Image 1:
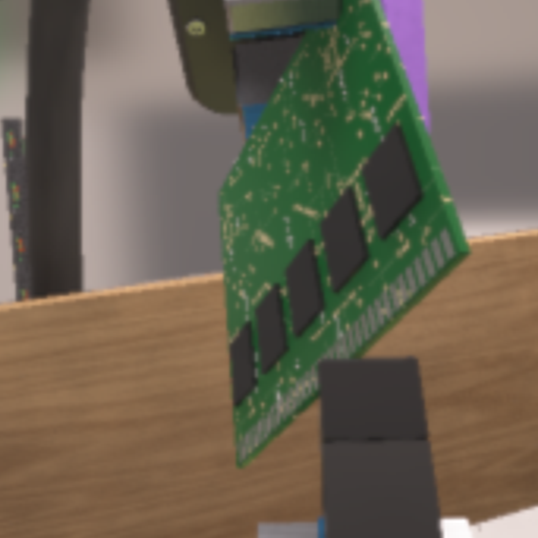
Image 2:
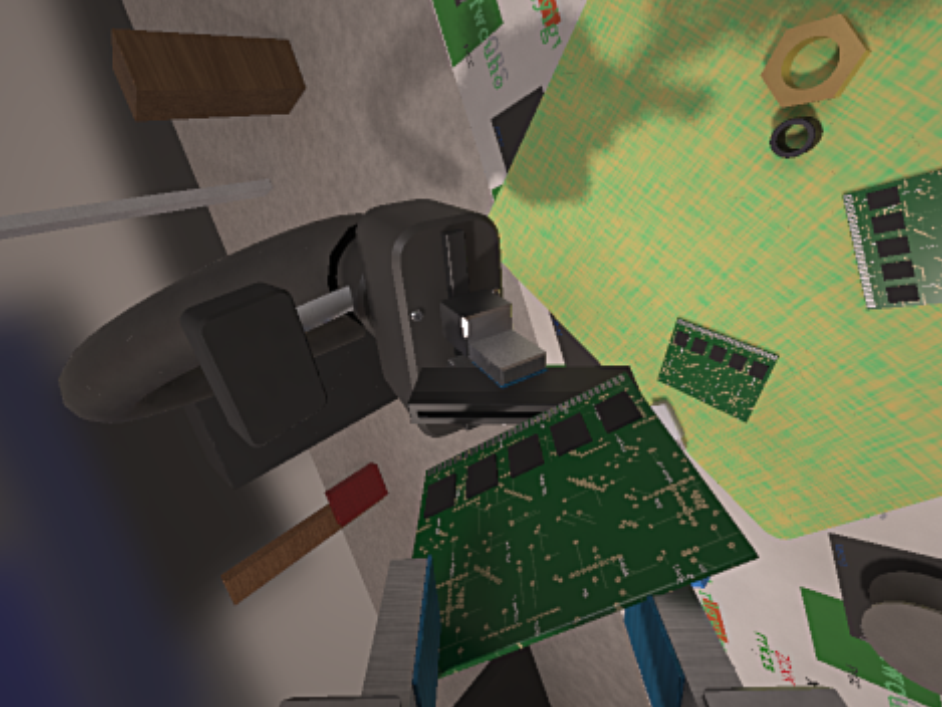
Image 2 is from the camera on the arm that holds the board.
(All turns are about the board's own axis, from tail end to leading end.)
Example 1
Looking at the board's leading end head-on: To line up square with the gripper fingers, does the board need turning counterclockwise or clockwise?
counterclockwise

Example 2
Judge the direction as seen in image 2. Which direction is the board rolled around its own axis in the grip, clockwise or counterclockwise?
counterclockwise

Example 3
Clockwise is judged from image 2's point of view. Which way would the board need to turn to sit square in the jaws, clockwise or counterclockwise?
clockwise

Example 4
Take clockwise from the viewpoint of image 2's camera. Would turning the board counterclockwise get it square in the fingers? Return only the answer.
no
